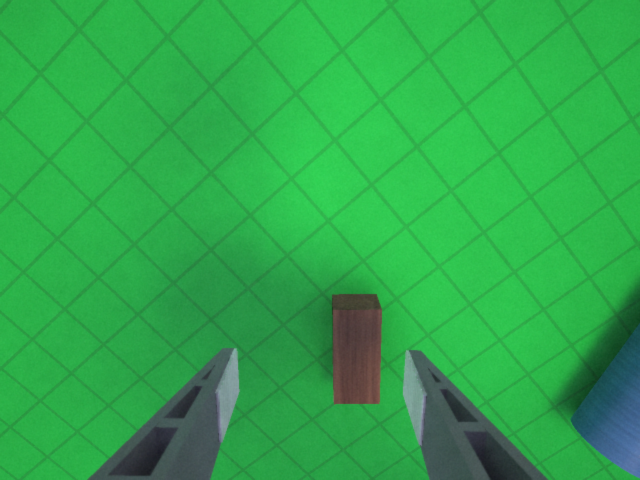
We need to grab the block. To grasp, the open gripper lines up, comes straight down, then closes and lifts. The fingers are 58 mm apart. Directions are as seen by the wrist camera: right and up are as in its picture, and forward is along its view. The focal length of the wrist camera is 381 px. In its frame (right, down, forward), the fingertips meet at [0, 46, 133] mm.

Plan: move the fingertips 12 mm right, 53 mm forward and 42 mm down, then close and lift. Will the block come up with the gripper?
No.

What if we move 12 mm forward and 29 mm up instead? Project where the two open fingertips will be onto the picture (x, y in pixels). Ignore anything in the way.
[245, 284] and [396, 286]

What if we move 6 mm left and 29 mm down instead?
[220, 452] and [386, 454]

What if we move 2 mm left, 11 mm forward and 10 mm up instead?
[240, 332] and [393, 334]

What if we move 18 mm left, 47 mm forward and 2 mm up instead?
[221, 332] and [344, 334]
